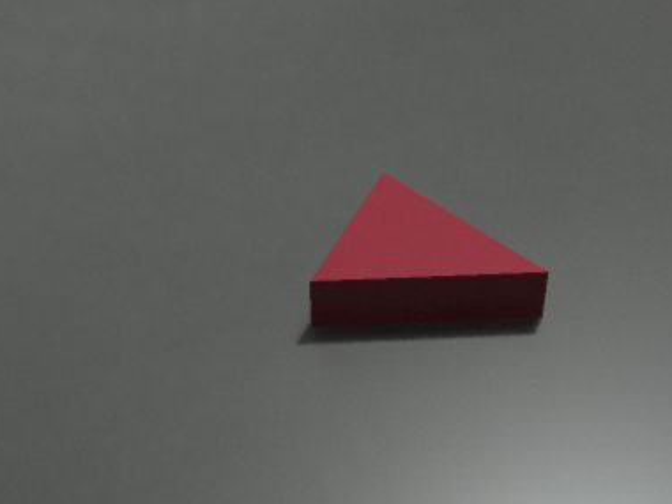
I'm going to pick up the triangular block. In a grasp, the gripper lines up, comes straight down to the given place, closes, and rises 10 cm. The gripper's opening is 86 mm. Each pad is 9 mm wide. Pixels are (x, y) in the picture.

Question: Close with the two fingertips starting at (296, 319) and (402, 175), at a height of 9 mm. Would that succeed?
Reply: Yes
